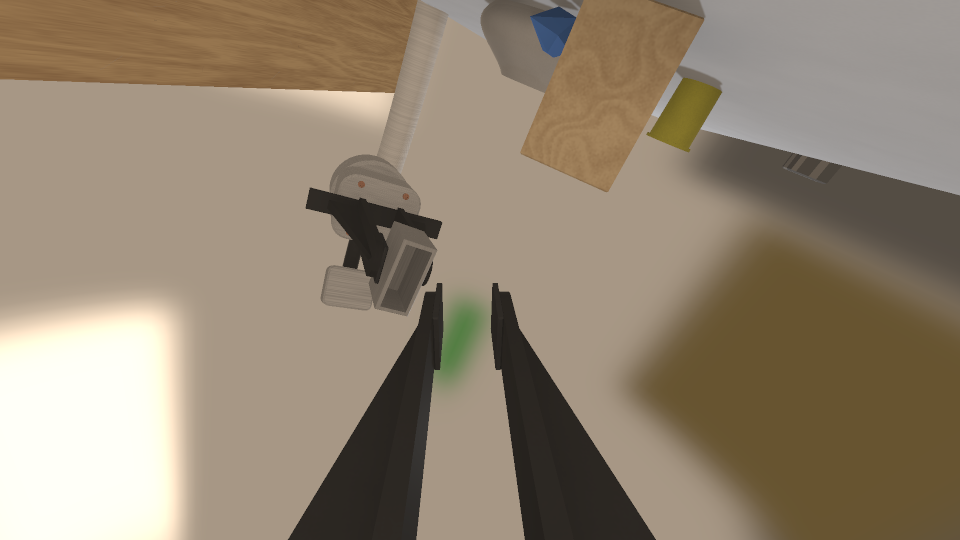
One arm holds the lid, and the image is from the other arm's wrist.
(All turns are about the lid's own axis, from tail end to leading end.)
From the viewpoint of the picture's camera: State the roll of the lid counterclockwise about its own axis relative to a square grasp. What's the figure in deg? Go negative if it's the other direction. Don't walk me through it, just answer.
-6

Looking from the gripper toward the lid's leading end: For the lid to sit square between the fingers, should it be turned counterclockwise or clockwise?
Clockwise

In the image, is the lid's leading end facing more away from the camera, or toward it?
Toward
